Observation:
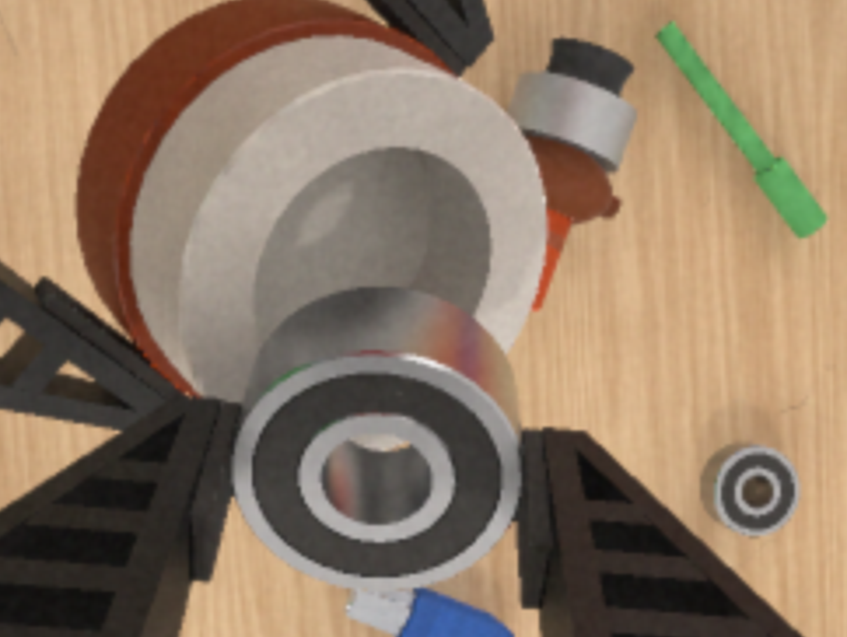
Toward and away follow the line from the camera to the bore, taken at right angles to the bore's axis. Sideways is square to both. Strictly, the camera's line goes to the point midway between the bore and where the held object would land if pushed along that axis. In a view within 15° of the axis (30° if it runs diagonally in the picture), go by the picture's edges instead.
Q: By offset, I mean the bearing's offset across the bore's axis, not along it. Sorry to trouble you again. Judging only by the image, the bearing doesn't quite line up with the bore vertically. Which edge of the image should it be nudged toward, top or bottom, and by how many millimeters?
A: Top, 8.6 mm
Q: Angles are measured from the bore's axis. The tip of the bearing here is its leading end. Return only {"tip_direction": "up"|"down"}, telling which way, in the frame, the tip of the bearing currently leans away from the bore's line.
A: {"tip_direction": "up"}
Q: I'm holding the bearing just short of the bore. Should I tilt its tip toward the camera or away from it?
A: Toward the camera.
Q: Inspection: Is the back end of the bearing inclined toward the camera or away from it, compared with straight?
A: The back end is inclined 21° toward the camera.
